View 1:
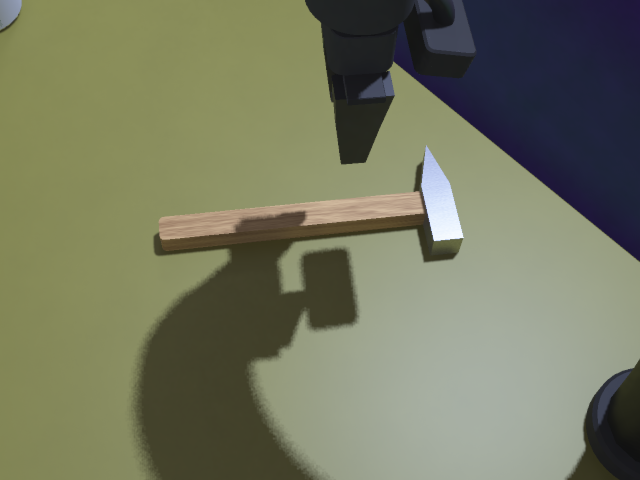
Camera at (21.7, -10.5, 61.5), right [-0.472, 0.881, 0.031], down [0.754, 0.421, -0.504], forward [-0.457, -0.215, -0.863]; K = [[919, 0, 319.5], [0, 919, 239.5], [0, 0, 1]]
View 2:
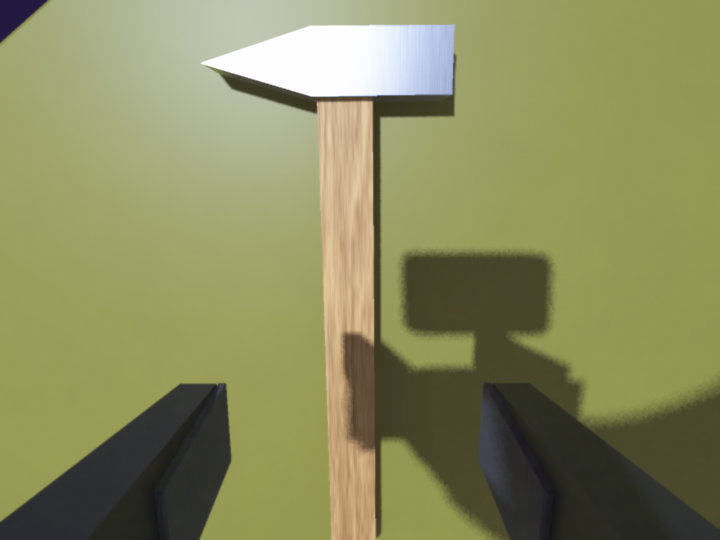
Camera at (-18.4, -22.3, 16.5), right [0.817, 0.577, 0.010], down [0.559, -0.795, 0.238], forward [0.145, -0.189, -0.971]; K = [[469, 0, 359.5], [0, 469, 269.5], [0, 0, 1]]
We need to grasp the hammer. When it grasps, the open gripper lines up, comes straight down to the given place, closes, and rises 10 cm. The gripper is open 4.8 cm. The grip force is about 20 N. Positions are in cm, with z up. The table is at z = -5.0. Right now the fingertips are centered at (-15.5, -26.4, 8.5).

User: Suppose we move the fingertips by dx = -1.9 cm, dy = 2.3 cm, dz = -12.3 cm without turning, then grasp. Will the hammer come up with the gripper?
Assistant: Yes

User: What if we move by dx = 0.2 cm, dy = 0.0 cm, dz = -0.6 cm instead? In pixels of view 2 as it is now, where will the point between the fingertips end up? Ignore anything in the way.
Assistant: (362, 409)

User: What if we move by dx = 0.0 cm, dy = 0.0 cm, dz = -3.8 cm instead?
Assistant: (355, 344)
